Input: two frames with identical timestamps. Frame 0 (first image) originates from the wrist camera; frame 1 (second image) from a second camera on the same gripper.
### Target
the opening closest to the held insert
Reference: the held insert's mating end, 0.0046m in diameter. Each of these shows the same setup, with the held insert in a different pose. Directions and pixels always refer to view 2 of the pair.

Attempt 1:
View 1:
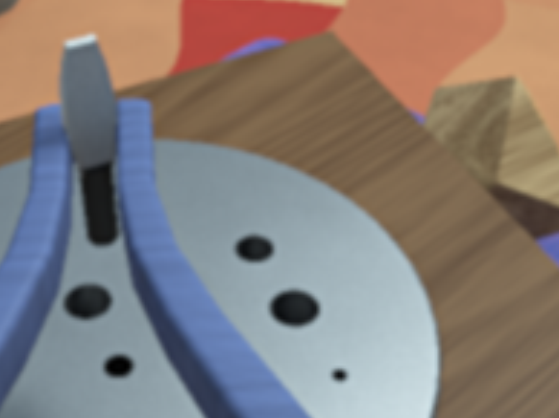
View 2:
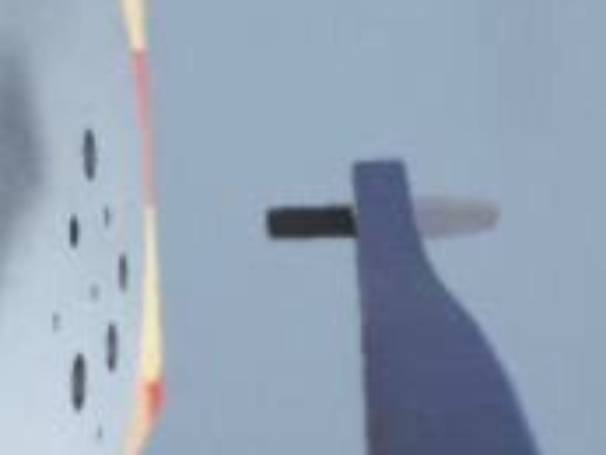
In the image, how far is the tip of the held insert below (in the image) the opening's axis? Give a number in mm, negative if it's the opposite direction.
0
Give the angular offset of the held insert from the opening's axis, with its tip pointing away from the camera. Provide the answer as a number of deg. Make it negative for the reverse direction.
0
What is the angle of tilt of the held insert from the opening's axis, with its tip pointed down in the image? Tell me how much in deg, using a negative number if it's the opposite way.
0
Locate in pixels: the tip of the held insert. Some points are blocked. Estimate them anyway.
(267, 224)
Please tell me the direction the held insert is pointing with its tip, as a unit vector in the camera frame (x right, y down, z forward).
[-1.00, 0.05, 0.05]
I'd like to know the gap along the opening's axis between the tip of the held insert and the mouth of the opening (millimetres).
28 mm

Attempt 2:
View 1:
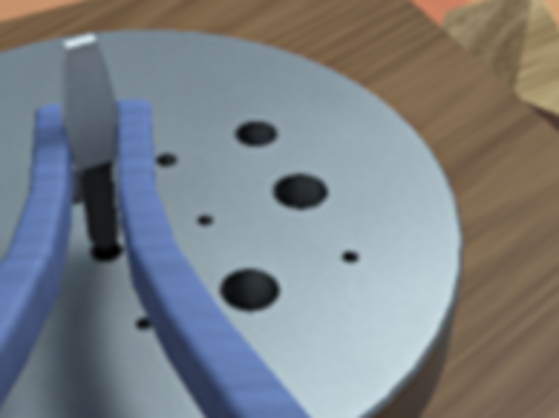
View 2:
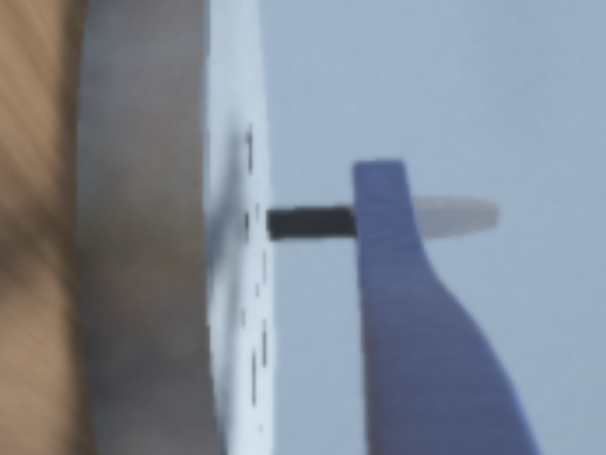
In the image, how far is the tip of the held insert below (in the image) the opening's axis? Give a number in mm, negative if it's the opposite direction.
0
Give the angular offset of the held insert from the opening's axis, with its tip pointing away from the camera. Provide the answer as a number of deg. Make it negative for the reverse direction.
0
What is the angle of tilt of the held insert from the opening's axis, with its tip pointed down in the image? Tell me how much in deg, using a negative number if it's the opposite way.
0
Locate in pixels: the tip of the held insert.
(267, 224)
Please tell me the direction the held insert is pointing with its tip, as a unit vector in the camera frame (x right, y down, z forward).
[-1.00, 0.05, 0.05]
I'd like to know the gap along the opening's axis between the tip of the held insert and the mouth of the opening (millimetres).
3 mm
